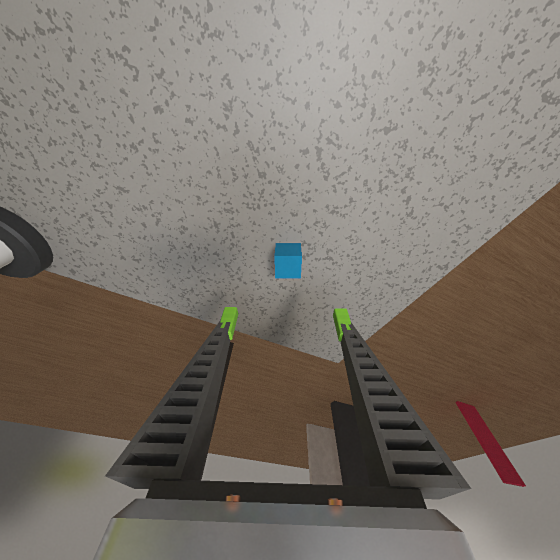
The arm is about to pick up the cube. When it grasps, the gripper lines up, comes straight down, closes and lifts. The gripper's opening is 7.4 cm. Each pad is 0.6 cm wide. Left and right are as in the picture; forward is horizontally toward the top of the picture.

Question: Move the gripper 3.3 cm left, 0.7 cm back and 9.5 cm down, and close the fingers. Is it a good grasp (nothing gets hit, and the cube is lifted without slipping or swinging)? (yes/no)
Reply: no

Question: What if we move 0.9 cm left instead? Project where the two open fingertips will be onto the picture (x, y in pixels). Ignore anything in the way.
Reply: [226, 310] and [321, 311]

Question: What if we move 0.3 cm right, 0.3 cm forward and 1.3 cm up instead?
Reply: [238, 321] and [341, 322]
